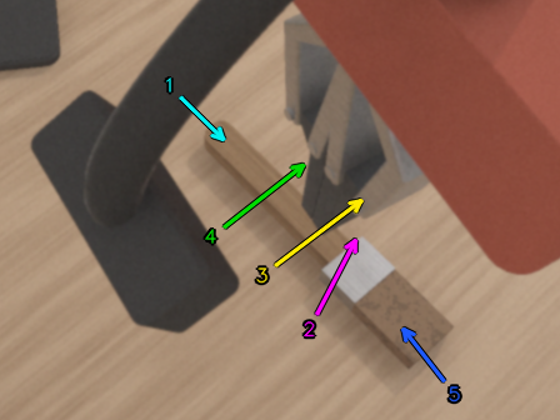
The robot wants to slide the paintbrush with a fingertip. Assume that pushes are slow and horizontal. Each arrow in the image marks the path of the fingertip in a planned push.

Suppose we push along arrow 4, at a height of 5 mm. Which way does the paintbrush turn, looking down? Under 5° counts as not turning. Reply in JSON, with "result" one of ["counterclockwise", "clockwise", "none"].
{"result": "clockwise"}
